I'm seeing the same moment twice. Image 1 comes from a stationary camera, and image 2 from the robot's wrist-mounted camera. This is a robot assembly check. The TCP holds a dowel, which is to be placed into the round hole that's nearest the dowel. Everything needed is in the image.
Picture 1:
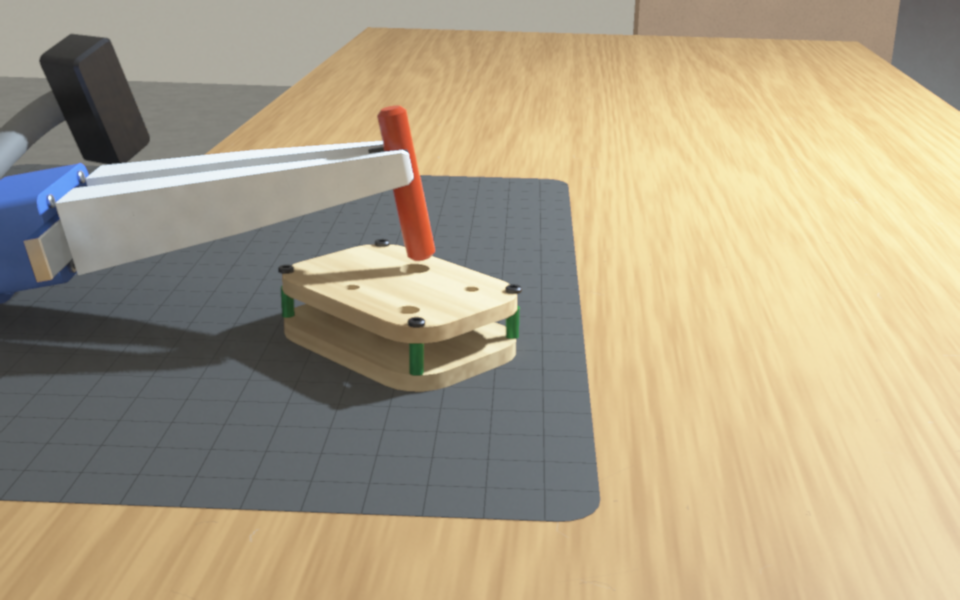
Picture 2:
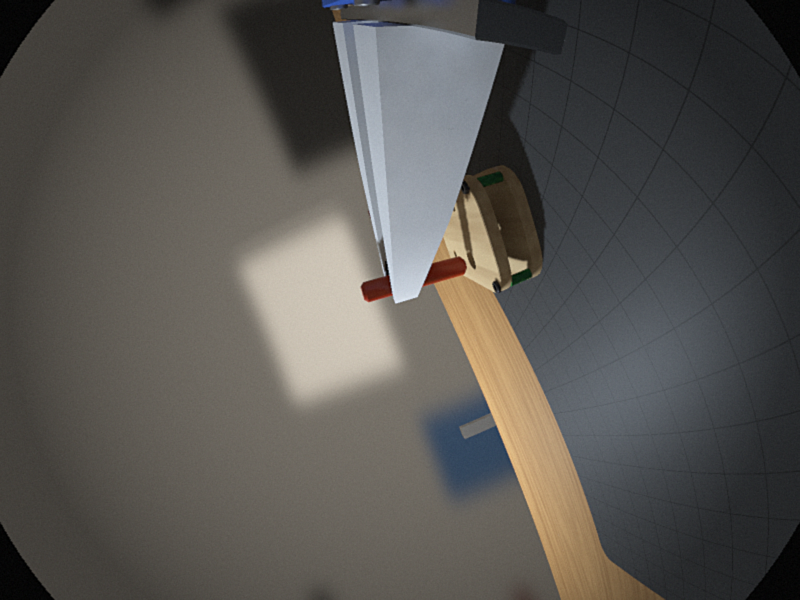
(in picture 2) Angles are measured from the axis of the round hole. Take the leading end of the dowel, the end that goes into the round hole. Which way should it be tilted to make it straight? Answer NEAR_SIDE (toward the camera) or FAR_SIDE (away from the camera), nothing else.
NEAR_SIDE
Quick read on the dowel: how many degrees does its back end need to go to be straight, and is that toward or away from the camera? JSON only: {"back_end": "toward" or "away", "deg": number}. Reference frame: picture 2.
{"back_end": "away", "deg": 10}
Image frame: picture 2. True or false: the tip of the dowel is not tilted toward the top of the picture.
True
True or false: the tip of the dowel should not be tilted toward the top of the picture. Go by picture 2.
False
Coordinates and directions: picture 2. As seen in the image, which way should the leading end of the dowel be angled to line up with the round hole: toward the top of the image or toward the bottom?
top
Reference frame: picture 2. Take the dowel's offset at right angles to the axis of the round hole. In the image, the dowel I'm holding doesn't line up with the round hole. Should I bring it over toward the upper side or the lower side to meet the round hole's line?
upper
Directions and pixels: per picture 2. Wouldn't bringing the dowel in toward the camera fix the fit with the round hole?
Yes
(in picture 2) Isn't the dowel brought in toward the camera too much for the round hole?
No
